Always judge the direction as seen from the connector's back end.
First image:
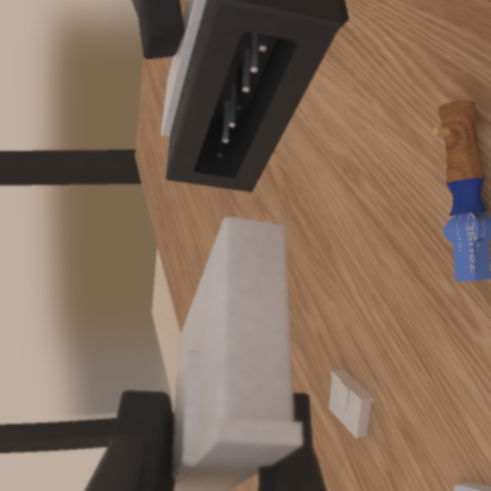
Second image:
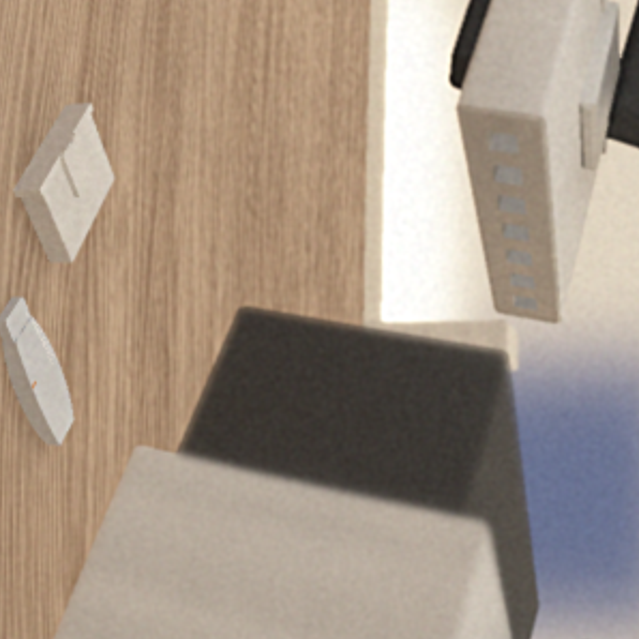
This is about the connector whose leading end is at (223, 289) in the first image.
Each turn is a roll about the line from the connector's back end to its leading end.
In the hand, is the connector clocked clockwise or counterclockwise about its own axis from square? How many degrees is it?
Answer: 16° clockwise
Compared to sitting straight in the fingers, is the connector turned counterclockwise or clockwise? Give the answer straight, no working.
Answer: Clockwise
